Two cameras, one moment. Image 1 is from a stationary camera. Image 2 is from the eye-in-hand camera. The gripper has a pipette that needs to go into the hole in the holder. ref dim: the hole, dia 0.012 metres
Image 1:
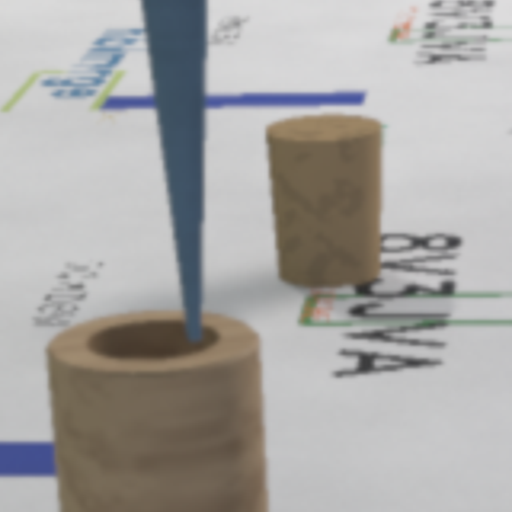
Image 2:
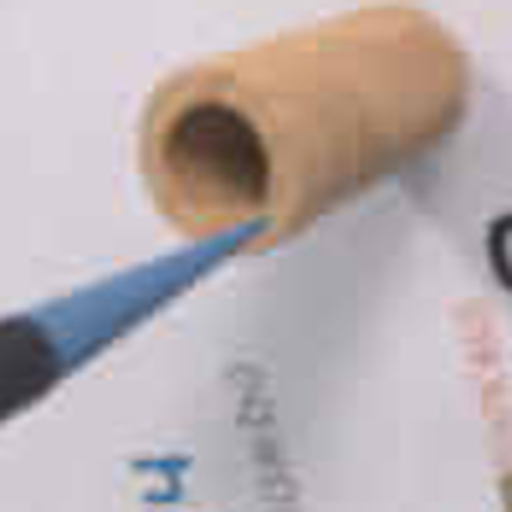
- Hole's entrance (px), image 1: (152, 339)
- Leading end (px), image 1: (194, 338)
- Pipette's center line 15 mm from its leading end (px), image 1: (184, 166)
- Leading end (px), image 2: (265, 221)
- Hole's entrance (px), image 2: (215, 163)
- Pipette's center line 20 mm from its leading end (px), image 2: (132, 296)
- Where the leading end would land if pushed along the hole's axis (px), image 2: (276, 215)
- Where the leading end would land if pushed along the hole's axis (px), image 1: (196, 360)
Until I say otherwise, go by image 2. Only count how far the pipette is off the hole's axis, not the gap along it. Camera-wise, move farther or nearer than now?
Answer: Farther
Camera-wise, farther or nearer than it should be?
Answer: Nearer
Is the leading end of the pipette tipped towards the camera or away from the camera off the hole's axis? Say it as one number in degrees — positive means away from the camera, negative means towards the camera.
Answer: 0
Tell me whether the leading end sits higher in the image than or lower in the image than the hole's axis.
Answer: Lower
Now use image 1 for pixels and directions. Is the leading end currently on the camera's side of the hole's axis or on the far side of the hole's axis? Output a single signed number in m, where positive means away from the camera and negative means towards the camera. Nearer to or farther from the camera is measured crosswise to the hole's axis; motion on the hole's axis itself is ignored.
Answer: -0.0068
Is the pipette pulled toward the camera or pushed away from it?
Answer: pulled
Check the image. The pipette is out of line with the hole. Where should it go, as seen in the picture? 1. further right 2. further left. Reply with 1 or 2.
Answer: 2
